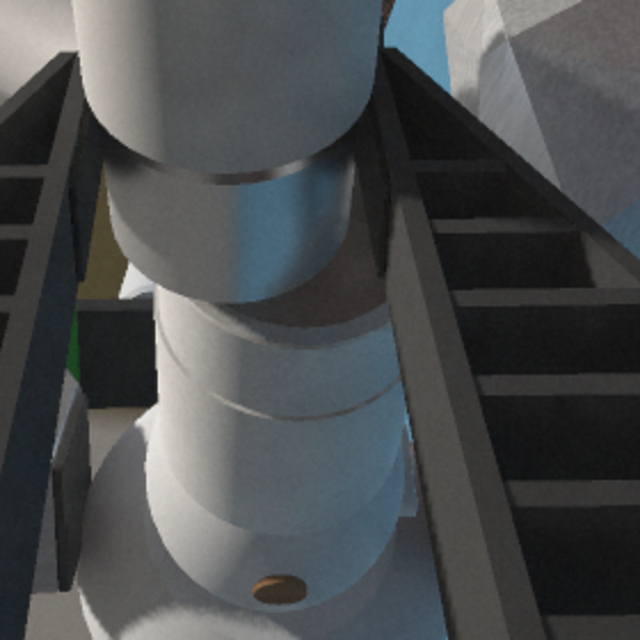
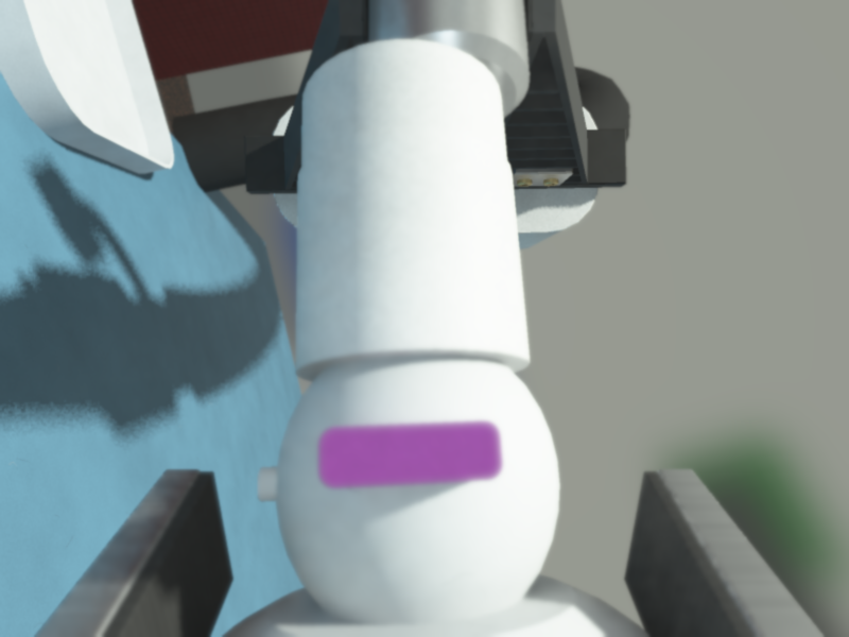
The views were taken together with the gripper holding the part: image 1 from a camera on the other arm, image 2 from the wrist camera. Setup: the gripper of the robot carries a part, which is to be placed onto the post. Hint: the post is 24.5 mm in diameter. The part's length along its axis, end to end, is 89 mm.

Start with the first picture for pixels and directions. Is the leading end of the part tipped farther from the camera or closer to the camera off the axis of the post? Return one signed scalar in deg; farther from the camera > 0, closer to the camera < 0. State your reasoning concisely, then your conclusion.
Leading end at (297, 225)
50 mm back along its center line: (275, 455)
If it were straight, that would be at (286, 462)
The difference has a component of 7.0 px farther from the camera
At about 6.83 px/mm, that's 7.0 / 6.83 = 1.0 mm
Its tail end leans asin(1.0 / 50) = 1° that way, so its leading end points closer to the camera
Answer: -1
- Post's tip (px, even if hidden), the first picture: (230, 217)
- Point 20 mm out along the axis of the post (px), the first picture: (231, 328)
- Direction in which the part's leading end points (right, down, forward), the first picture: [0.02, -0.70, -0.71]
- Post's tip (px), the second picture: (448, 101)
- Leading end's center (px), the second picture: (402, 110)
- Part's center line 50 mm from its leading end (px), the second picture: (416, 445)
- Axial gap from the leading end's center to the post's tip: 1.4 mm
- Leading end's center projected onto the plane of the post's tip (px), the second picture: (402, 101)
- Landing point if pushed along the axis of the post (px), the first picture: (298, 216)
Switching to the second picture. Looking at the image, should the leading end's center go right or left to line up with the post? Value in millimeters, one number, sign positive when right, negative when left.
7.1
